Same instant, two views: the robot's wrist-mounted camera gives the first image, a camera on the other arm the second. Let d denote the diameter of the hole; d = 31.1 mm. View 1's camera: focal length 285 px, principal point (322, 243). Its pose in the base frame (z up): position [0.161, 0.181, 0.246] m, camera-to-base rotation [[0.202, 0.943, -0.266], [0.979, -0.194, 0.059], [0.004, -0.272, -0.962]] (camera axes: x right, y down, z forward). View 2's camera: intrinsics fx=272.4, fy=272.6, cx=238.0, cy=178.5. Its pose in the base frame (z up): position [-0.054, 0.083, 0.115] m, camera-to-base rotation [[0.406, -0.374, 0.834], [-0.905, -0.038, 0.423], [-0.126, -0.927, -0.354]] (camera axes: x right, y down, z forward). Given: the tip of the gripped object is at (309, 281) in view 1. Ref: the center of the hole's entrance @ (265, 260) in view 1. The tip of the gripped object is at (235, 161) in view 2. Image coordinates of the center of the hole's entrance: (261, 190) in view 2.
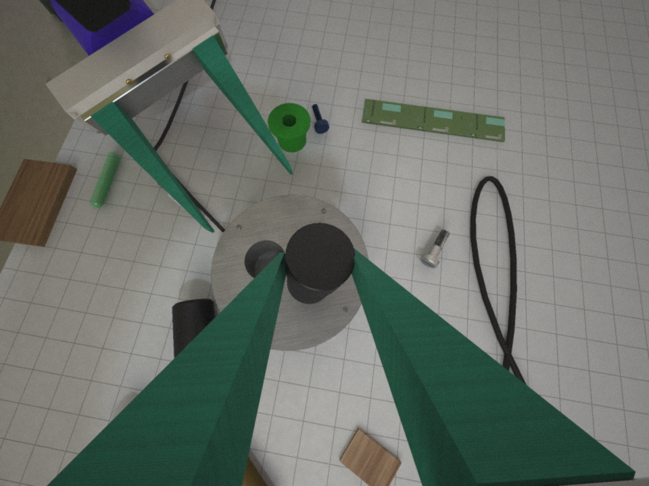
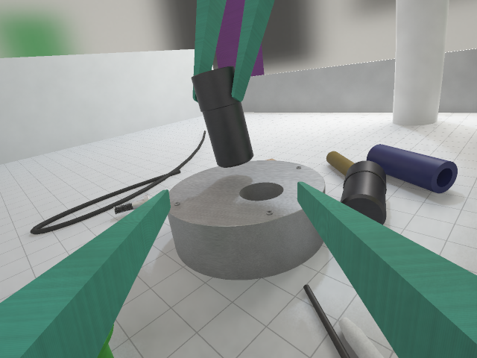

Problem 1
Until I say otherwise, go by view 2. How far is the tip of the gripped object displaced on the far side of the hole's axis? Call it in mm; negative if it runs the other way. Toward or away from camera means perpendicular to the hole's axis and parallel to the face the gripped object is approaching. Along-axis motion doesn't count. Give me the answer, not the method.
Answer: 34.4

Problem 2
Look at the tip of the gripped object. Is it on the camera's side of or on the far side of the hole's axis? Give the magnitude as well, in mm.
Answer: 34.4 mm to the far side

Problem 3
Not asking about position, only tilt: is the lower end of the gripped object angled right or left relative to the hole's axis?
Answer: right

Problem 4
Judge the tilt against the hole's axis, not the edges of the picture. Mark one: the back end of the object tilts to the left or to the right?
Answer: left

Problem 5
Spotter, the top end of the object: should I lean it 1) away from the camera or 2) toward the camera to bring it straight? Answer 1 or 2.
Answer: 2

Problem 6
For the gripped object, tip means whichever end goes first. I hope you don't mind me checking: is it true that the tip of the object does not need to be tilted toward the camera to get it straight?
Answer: Yes
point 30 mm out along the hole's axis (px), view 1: (256, 250)
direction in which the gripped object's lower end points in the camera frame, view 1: [-0.12, 0.30, 0.94]
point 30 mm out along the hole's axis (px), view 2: (256, 149)
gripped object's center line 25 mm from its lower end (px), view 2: (228, 131)
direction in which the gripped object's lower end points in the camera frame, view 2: [0.24, 0.92, 0.31]
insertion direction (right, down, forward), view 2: [0.13, 0.93, 0.35]
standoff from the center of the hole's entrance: 12.8 mm
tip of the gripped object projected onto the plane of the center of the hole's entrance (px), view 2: (237, 176)
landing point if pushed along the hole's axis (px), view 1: (309, 284)

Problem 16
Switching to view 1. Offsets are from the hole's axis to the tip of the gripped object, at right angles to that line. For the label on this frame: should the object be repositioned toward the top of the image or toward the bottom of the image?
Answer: Top

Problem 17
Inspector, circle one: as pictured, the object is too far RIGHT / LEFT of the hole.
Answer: Right
